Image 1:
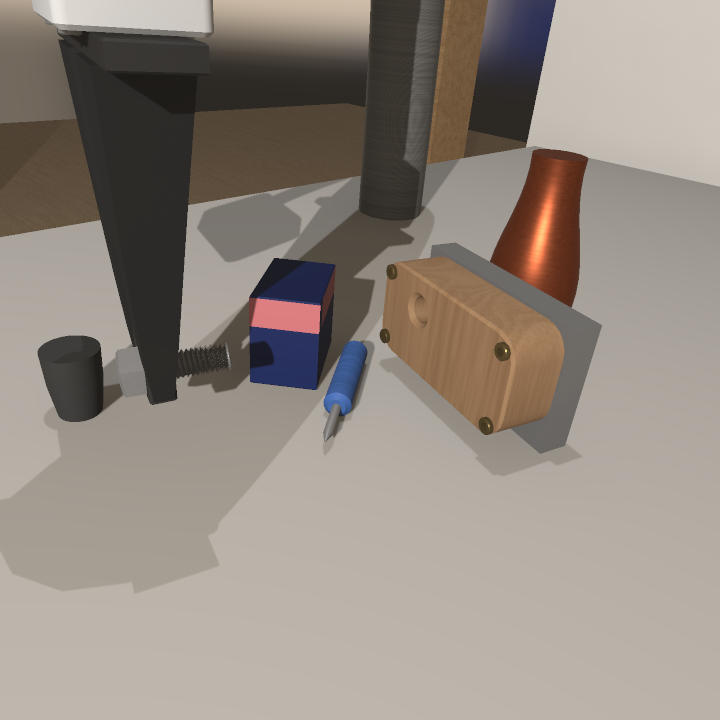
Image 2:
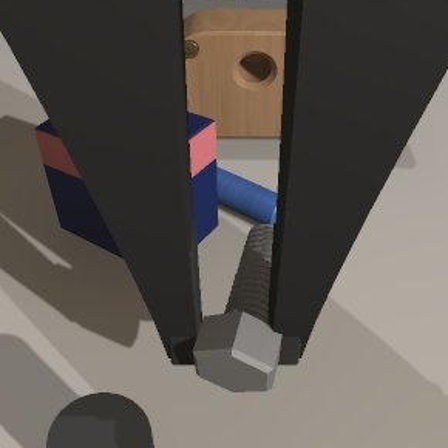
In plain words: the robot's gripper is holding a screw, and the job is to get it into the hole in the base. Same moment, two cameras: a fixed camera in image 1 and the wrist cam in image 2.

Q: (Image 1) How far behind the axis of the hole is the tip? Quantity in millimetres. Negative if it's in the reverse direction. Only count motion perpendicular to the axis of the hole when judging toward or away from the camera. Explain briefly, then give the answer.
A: Image 1: tip at [229, 355], hole at [418, 310]
Image 2: tip at [269, 237], hole at [254, 70]
Let g be the gap along the axis, d the offset away from image 1's camera, and s the offset downward in image 1
s ≈ 4.4 mm
In image 1 it looks 64.6 mm out along the axis: 0.85 g + 0.53 d - 0.01 s = 64.6
In image 2 it looks 1.1 mm across the axis (right is positive): -0.9 d + 0.44 s = 1.1
Solving: g = 75.5 mm, d = 0.9 mm
Answer: 0.9
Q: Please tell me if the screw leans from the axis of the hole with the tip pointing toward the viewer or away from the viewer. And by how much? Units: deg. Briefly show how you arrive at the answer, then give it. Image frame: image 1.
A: If it were straight, the screw would be seen about 76° from end-on
It's seen about 91° from end-on
Its tail end leans 91 - 76 = 15° away from the viewer, so its tip points toward the viewer
Answer: toward, 15°
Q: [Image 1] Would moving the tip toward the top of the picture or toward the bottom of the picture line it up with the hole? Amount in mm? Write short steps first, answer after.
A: Tip at [229, 355], hole at [418, 310]
Gap along the axis ≈ 75.9 mm
Pushed straight in, it lands at [418, 321]
Its miss has a component of 11.2 px toward the bottom of the picture
Scale that way ≈ 2.56 px/mm
Offset = 11.2 / 2.56 = 4.4 mm
Answer: up, 4.4 mm
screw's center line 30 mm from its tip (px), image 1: [137, 370]
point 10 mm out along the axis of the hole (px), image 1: [396, 314]
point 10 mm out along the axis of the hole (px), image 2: [255, 84]
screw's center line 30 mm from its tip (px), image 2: [238, 352]
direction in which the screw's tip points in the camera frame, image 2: [0.24, -0.86, 0.45]
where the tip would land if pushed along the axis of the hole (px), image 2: [259, 82]
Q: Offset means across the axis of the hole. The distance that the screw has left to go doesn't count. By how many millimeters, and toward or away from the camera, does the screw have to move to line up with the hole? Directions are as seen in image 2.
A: 4.3 mm toward the camera.
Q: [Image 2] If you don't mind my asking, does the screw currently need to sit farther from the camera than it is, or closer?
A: closer
